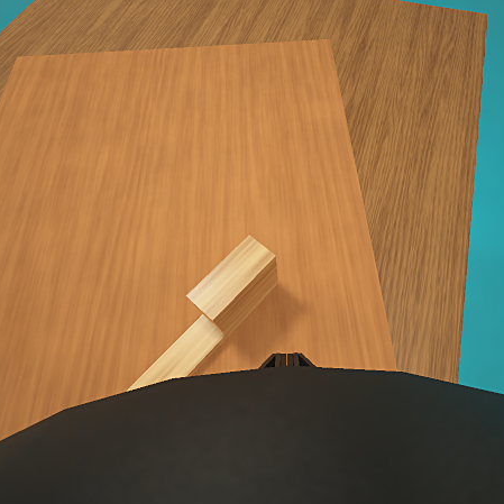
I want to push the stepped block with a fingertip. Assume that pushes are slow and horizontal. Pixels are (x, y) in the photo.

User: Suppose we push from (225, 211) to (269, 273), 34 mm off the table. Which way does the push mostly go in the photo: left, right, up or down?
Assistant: down

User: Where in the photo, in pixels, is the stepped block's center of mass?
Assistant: (225, 304)

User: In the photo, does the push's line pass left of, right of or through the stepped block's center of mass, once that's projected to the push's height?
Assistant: Right of it

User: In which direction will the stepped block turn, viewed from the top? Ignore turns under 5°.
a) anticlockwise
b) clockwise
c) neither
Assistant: b
